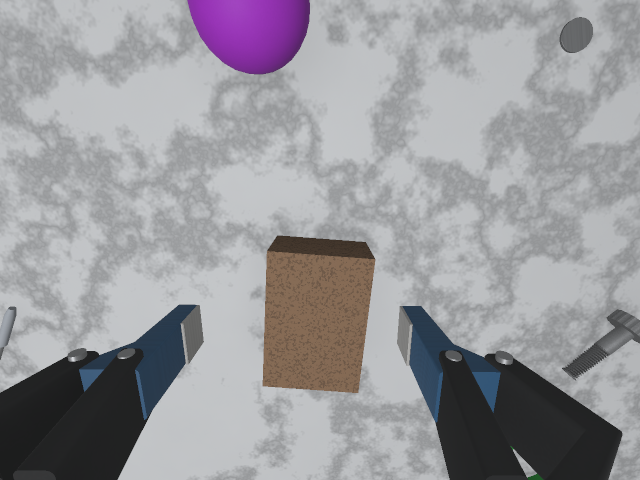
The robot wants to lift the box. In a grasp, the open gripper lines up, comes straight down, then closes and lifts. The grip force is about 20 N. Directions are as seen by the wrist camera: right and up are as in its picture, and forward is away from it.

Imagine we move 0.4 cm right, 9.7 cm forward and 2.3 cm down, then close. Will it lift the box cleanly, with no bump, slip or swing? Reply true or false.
true

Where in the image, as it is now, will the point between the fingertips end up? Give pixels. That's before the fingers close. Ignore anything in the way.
(314, 316)

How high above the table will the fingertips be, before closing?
2.2 cm

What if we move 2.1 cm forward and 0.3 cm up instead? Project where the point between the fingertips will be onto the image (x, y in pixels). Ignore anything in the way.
(302, 306)

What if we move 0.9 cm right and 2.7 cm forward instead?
(319, 309)

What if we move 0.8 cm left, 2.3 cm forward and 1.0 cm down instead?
(287, 331)

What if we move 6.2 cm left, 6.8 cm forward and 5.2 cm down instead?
(215, 371)
